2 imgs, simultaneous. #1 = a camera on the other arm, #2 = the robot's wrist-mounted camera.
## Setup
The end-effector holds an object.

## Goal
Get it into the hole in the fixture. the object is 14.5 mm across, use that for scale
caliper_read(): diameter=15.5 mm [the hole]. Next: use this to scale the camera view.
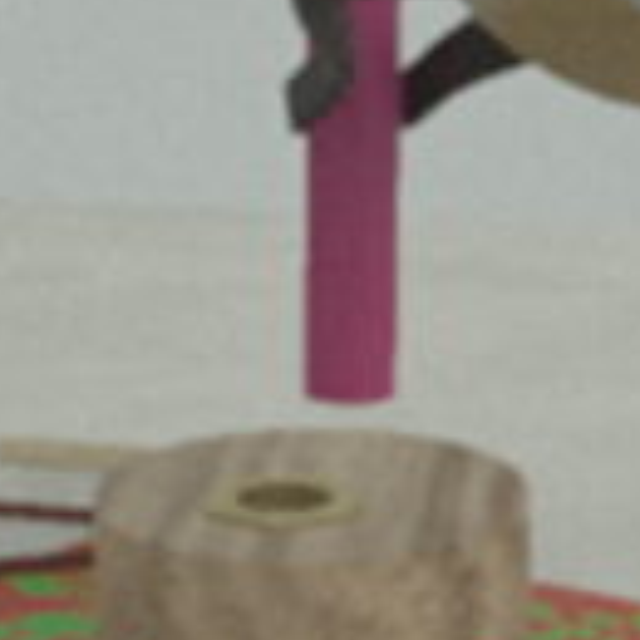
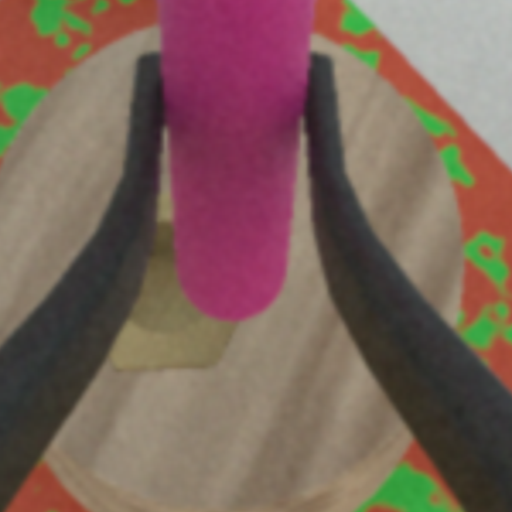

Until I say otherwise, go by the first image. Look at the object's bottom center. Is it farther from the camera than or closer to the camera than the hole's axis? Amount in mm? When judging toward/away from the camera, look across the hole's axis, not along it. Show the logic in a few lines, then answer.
The first image: bottom at (350, 394), hole at (284, 497)
The second image: bottom at (231, 262), hole at (166, 275)
Let g be the gap along the axis, d the offset away from the first image's camera, and s the offset to the right in the first image
s ≈ 10.3 mm
In the first image it looks 15.8 mm out along the axis: 0.95 g + 0.31 d - 0.01 s = 15.8
In the second image it looks 0.3 mm out along the axis: 0.34 g + 0.82 d - 0.47 s = 0.3
Solving: g = 17.0 mm, d = -0.8 mm
=> 0.8 mm closer
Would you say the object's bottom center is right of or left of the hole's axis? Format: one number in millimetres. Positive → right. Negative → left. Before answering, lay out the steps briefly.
Bottom at (350, 394), hole at (284, 497)
Gap along the axis ≈ 16.9 mm
Pushed straight in, it lands at (350, 498)
Its miss has a component of 66.0 px right
Scale that way ≈ 6.38 px/mm
Offset = 66.0 / 6.38 = 10.3 mm
=> 10.3
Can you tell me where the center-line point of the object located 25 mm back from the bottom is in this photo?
(351, 234)
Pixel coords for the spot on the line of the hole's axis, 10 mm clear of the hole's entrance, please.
(283, 435)
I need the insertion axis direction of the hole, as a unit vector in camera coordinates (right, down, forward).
[-0.01, 0.98, 0.20]
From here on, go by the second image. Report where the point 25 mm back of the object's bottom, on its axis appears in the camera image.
(233, 179)
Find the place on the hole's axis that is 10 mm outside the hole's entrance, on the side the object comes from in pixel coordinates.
(163, 248)
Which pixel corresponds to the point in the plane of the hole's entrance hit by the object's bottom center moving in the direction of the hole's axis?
(232, 308)
